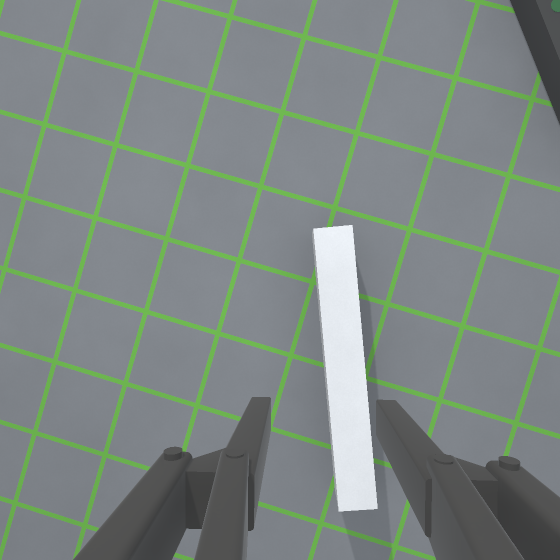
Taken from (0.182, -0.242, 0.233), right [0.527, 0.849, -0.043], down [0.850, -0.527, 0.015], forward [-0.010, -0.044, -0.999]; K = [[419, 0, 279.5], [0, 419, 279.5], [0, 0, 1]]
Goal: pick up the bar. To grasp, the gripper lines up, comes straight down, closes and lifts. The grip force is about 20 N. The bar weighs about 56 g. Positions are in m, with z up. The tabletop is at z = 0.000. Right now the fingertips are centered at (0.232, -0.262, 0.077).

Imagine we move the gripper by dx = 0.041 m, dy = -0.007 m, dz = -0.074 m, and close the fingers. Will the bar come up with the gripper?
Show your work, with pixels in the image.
Open fingertips: (308, 439) and (380, 441)
Their height above the table: 0.004 m
Way in: clear.
The fingers overlap it by 0.019 m from their tips.
Width at the pads: 0.019 m
Once gripped, the pads press on it head-on.
Weight: about 56 g
Center of mass: (343, 364), 0.044 m horizontally from the middle of where it's gripped
The pads can hold that.
Answer: Yes.
